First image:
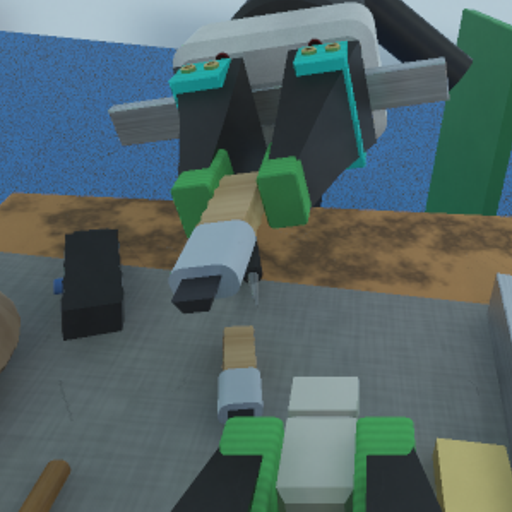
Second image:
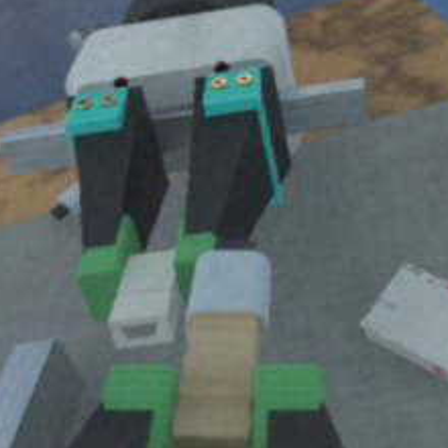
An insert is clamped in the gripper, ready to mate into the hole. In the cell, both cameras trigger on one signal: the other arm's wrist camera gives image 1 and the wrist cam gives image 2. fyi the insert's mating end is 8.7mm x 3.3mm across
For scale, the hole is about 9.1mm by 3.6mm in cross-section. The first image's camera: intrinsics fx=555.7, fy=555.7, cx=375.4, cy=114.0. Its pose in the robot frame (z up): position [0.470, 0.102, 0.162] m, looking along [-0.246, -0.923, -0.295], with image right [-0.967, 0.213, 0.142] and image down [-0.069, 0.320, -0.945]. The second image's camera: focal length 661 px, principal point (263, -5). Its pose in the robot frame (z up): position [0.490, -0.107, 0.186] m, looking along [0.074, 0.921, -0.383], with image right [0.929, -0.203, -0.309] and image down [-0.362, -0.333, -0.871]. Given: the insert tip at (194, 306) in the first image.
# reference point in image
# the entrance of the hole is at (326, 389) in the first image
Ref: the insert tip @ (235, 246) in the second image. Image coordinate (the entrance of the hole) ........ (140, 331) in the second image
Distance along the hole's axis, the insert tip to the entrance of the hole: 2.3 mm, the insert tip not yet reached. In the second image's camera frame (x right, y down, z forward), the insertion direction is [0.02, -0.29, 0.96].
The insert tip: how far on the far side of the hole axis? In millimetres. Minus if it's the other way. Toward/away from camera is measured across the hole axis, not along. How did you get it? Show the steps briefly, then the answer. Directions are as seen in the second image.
The second image: tip at (235, 246), hole at (140, 331)
The first image: tip at (194, 306), hole at (326, 389)
Let g be the gap along the axis, d the offset away from the second image's camera, and s the offset to the right in the second image
s ≈ 16.9 mm
In the second image it looks -19.3 mm out along the axis: 0.7 g + 0.71 d - 0.05 s = -19.3
In the first image it looks 13.0 mm out along the axis: 0.78 g - 0.56 d - 0.28 s = 13.0
Solving: g = 2.4 mm, d = -28.3 mm
=> -28.3
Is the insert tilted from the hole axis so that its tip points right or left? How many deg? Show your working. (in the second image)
Tip at (235, 246)
30 mm back along its center line: (222, 365)
If it were straight, that would be at (224, 363)
The difference has a component of 2.0 px left
At about 5.98 px/mm, that's 2.0 / 5.98 = 0.3 mm
Its tail end leans asin(0.3 / 30) = 1° that way, so its tip points right
=> 1° right
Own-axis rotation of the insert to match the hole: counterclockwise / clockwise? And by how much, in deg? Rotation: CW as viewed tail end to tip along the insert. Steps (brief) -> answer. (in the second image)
Across its tip, its midline runs from (216, 246) to (255, 247)
Matched to the hole, that would run from (216, 249) to (255, 244)
So it's rolled about 9° clockwise
=> 9° counterclockwise
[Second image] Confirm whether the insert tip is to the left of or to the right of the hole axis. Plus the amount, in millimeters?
16.9 mm right
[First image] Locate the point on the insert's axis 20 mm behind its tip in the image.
(221, 244)
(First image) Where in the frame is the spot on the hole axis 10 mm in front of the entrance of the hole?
(330, 351)
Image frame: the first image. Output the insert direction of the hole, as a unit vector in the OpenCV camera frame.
[0.00, 0.42, -0.91]
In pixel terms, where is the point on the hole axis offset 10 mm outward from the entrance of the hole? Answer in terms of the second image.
(131, 368)
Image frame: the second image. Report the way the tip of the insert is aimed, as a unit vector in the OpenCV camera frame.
[0.04, -0.30, 0.95]
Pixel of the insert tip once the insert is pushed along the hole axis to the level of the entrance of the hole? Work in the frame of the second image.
(236, 239)
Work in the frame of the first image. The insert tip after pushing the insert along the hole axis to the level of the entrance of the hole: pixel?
(190, 315)
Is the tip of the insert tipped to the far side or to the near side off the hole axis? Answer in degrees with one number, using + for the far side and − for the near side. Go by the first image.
0
